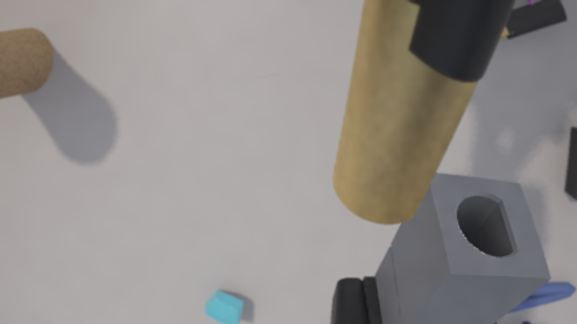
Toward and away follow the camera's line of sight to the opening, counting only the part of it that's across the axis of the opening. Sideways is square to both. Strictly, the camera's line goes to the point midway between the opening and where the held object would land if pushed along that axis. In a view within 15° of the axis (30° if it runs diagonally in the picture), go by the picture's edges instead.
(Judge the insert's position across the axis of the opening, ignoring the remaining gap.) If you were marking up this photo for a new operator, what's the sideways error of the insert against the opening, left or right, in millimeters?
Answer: Left, 12.4 mm
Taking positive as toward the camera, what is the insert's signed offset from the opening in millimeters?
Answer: +13.4 mm
